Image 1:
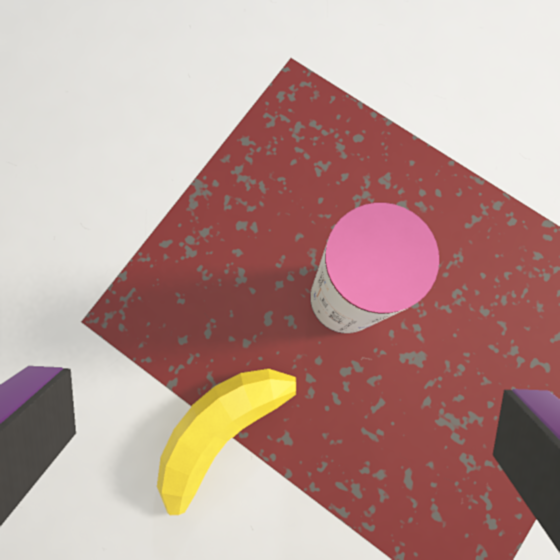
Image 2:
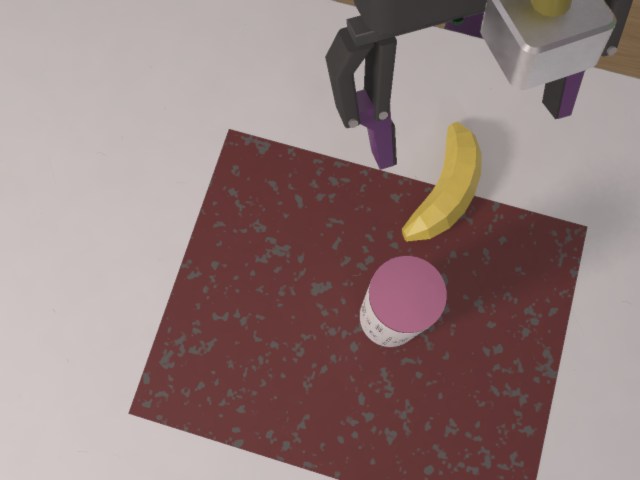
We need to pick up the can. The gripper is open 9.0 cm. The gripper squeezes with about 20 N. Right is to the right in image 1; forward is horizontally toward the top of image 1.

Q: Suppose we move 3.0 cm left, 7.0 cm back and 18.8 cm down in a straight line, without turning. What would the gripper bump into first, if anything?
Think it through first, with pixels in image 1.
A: Path of the gripper's tip: (283, 411) to (234, 502)
Height above the table: 24.1 cm to 5.3 cm
Nothing is in the way.
Answer: Nothing
